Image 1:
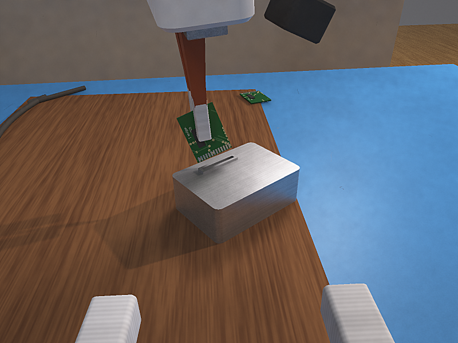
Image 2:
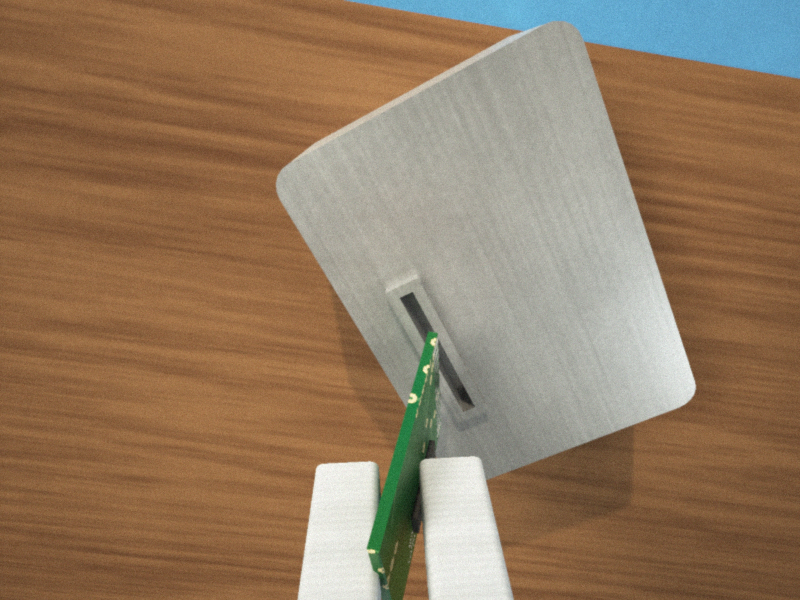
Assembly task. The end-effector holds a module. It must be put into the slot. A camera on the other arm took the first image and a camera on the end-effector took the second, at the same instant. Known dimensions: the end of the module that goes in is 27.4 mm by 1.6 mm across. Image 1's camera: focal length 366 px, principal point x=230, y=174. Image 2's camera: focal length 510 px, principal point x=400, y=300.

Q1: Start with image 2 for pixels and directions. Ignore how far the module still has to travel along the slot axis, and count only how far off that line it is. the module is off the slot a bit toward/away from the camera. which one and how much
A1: away, 2.1 mm
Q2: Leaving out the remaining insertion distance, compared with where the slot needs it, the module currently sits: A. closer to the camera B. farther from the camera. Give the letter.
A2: B
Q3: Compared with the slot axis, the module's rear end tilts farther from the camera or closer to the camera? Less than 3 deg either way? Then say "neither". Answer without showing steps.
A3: Farther
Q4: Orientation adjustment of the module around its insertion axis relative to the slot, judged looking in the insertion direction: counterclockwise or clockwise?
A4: counterclockwise
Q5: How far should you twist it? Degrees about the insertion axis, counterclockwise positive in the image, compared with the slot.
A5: +25
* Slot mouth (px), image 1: x=218, y=162
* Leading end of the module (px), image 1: x=214, y=155
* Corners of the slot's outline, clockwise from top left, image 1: x=201, y=168, x=232, y=155, x=234, y=157, x=203, y=169
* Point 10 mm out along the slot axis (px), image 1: x=218, y=150
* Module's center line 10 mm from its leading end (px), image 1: x=209, y=142
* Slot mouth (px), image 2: x=439, y=355
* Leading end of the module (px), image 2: x=435, y=382
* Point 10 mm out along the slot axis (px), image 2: x=443, y=384
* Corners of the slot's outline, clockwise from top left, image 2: x=399, y=297, x=412, y=291, x=475, y=407, x=463, y=412
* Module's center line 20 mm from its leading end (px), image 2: x=410, y=483
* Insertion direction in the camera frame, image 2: [0.00, -0.40, 0.91]
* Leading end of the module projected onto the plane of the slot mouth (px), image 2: x=433, y=365
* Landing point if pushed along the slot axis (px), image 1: x=215, y=162
